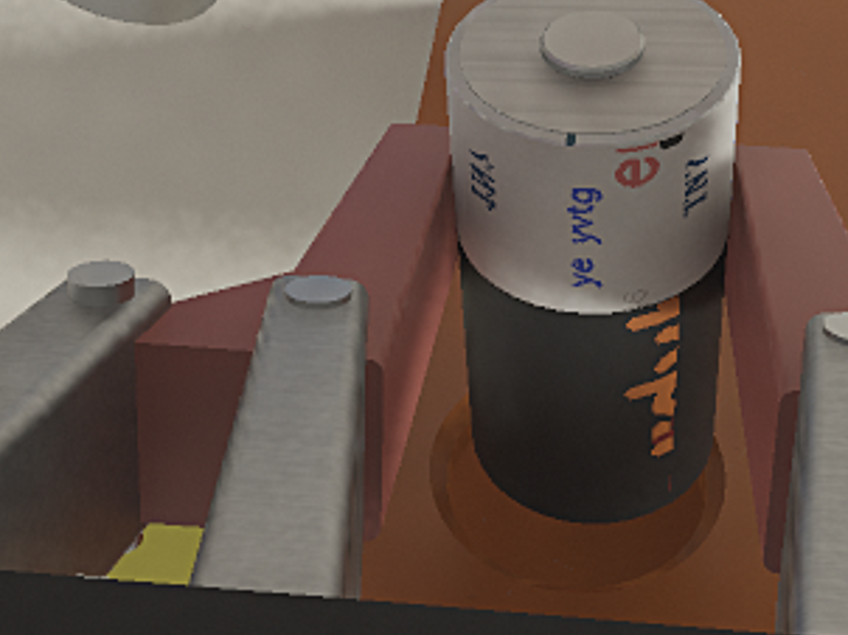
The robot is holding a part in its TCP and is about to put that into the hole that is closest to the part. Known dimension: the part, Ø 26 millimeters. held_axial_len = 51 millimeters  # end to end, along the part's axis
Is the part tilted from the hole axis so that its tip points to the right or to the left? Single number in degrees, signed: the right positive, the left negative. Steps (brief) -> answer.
Tip at [592, 427]
50 mm back along its center line: [592, 50]
If it were straight, that would be at [618, 48]
The difference has a component of 26.3 px to the left
At about 11.39 px/mm, that's 26.3 / 11.39 = 2.3 mm
Its rear end leans asin(2.3 / 50) = 3° that way, so its tip points to the right
=> +3

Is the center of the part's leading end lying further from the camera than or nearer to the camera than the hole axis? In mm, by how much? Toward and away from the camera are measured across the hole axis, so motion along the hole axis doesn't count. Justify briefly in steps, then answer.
Tip at [592, 427], hole at [577, 467]
Gap along the axis ≈ 2.8 mm
Pushed straight in, it lands at [591, 444]
Its miss has a component of 23.7 px further from the camera
Scale that way ≈ 7.24 px/mm
Offset = 23.7 / 7.24 = 3.3 mm
=> Further, 3.3 mm

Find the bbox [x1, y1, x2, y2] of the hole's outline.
[447, 370, 707, 576]

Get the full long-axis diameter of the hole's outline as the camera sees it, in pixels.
261 px

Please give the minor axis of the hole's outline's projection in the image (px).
204 px

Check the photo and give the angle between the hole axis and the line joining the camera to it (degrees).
40 deg

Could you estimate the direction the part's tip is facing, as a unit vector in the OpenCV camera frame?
[0.03, 0.78, 0.62]

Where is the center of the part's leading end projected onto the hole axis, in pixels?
[578, 450]
